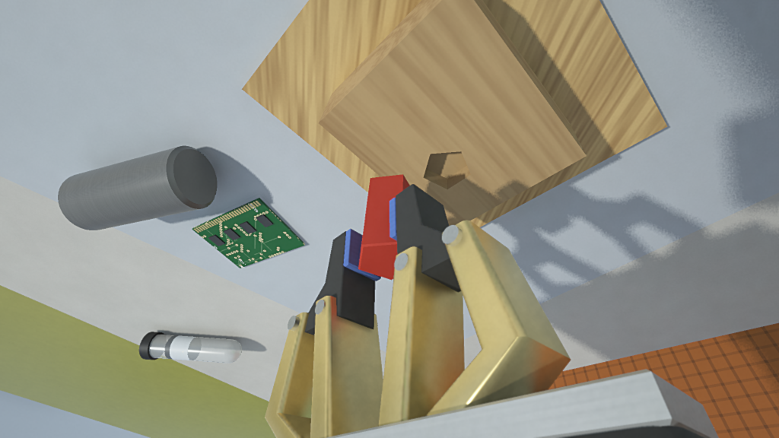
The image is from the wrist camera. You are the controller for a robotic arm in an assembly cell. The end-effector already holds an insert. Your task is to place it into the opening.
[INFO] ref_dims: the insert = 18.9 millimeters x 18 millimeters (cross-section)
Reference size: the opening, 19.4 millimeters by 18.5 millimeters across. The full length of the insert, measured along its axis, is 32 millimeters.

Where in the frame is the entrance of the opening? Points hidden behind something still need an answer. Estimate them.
(446, 169)
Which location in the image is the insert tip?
(390, 192)
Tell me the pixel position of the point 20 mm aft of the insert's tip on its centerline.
(388, 232)
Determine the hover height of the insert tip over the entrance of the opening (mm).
21 mm
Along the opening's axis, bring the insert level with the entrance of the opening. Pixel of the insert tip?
(394, 159)
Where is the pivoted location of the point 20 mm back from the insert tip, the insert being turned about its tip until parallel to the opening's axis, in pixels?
(385, 231)
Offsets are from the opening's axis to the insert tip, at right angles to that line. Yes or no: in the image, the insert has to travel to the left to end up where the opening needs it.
No
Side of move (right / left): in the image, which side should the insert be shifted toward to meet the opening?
Right
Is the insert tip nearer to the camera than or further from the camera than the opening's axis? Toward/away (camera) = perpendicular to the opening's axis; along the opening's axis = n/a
Nearer
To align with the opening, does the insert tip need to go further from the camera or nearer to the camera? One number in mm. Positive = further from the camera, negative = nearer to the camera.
4
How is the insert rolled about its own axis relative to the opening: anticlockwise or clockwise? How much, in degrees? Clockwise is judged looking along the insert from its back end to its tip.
Anticlockwise, 1.1°
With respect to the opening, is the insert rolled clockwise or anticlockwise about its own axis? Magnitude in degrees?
Anticlockwise, 1.1°
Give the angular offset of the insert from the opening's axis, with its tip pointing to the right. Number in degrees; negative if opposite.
-2.7
